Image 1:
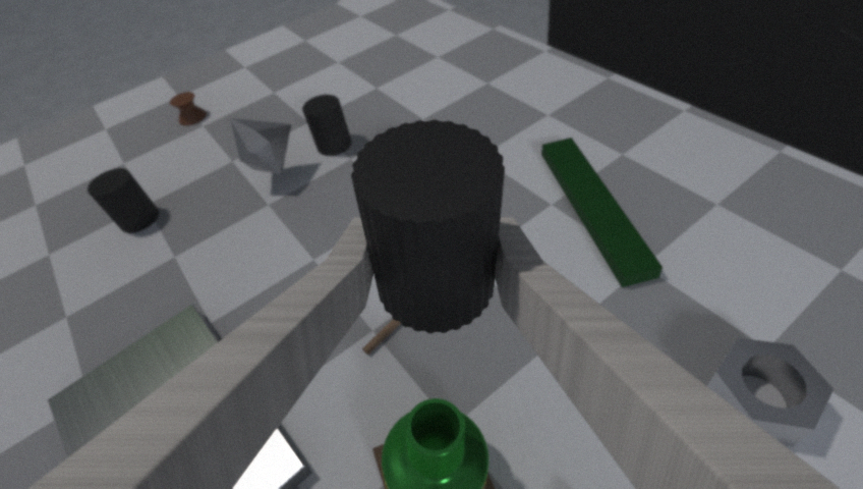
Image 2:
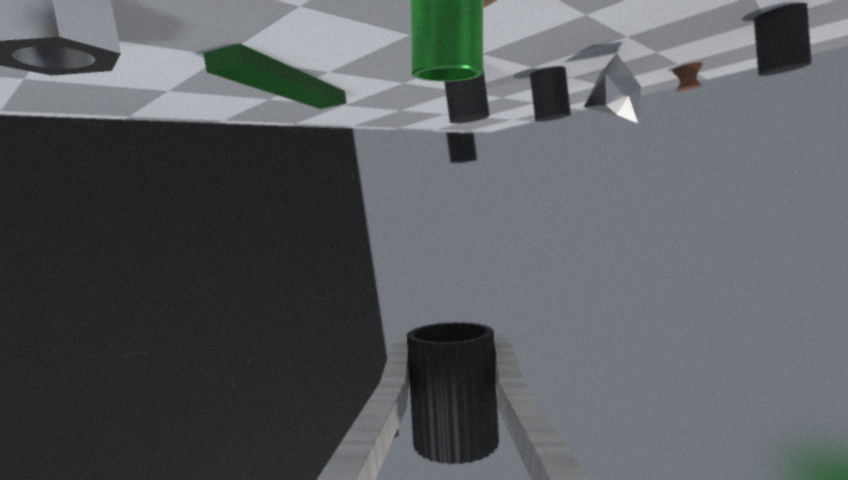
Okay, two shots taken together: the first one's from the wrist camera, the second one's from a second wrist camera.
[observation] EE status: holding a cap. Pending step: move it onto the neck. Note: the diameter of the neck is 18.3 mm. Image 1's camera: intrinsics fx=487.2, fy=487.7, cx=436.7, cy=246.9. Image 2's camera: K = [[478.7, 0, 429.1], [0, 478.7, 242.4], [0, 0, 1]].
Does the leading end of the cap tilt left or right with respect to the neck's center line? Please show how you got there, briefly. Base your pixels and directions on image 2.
Leading end at (450,332)
30 mm back along its center line: (455,438)
If it were straight, that would be at (451,434)
The difference has a component of 4.6 px right
At about 3.56 px/mm, that's 4.6 / 3.56 = 1.3 mm
Its back end leans asin(1.3 / 30) = 2° that way, so its leading end points left
Answer: left

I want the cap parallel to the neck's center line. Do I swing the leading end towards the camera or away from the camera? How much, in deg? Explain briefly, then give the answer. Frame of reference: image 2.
Leading end at (450,332)
30 mm back along its center line: (455,438)
If it were straight, that would be at (451,434)
The difference has a component of 4.5 px towards the camera
At about 1.91 px/mm, that's 4.5 / 1.91 = 2.4 mm
Its back end leans asin(2.4 / 30) = 5° that way, so its leading end points away from the camera
Answer: towards, 5°
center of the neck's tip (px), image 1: (435,425)
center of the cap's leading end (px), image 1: (435,282)
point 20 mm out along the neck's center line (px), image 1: (435,394)
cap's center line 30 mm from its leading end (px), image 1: (428,171)
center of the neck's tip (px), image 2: (447,74)
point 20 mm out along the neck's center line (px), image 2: (448,154)
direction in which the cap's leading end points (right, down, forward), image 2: [-0.06, -1.00, -0.06]
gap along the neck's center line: 68.2 mm
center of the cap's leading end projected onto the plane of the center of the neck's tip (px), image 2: (447,74)
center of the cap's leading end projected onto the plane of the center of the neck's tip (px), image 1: (435,425)
